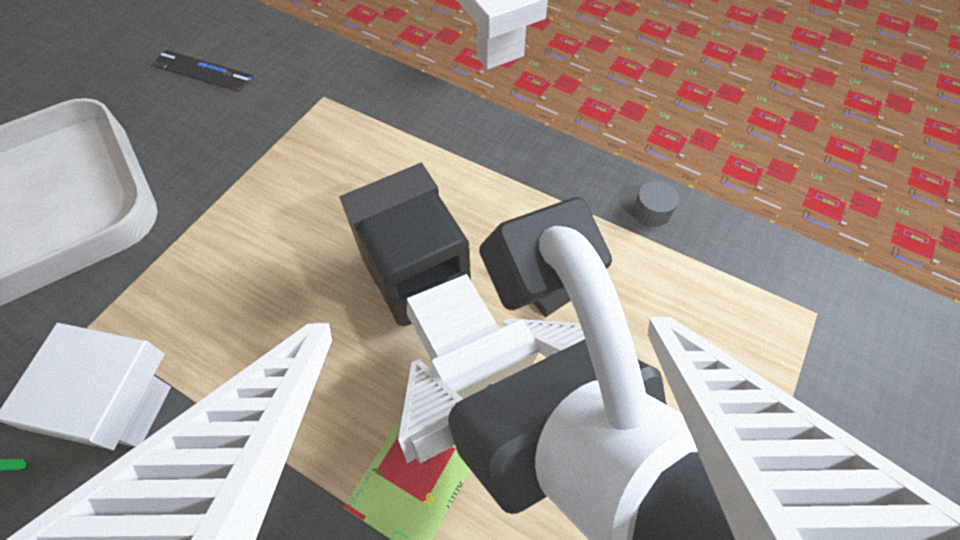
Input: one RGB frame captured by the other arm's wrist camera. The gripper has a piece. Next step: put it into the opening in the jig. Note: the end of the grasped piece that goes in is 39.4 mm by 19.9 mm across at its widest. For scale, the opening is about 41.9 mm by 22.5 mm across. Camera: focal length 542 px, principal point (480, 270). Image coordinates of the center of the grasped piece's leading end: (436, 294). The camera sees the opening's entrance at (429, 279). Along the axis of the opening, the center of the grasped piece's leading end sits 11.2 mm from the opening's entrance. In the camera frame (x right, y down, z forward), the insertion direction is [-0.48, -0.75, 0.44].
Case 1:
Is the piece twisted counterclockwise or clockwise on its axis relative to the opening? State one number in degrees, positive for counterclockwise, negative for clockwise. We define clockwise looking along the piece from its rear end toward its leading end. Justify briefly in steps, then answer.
Across its leading end, its midline runs from (407, 306) to (465, 282)
Matched to the opening, that would run from (407, 308) to (465, 280)
So it's rolled about 7° clockwise
Answer: -7

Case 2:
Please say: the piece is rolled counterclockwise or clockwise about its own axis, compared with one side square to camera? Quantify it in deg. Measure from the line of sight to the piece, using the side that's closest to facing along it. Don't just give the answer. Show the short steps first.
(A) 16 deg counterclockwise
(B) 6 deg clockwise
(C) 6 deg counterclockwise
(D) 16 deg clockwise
Across its leading end, its midline runs from (407, 306) to (465, 282)
Square to the camera, that would run from (408, 310) to (464, 278)
So it's rolled about 16° clockwise
Answer: D

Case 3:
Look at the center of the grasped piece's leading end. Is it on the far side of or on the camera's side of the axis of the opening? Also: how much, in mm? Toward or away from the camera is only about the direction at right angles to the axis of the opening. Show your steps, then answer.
Leading end at (436, 294), opening at (429, 279)
Gap along the axis ≈ 11.2 mm
Pushed straight in, it lands at (428, 280)
Its miss has a component of 0.8 px away from the camera
Scale that way ≈ 0.77 px/mm
Offset = 0.8 / 0.77 = 1.0 mm
Answer: Far side, 1.0 mm

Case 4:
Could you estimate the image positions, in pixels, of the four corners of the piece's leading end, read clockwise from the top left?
(407, 298), (466, 274), (463, 290), (407, 314)

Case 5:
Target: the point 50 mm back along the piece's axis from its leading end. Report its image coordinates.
(475, 363)

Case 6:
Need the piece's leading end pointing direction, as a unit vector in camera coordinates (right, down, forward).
[-0.48, -0.77, 0.42]
